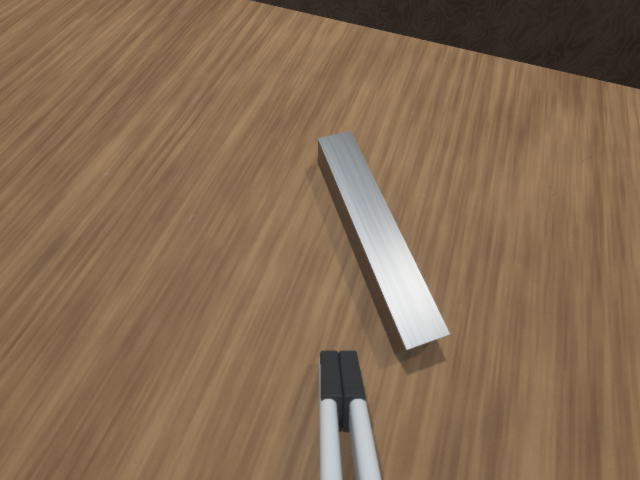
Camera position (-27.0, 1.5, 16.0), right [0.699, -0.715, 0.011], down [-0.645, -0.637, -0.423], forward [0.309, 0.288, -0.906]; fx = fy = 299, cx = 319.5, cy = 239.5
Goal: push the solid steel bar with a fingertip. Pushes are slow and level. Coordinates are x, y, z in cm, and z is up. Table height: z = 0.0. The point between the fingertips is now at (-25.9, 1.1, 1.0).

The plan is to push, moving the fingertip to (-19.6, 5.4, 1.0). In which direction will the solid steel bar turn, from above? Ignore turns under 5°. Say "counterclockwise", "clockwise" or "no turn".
no turn

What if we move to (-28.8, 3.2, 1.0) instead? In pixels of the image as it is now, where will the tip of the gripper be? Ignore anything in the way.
(259, 381)

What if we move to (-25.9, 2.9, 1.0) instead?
(311, 339)
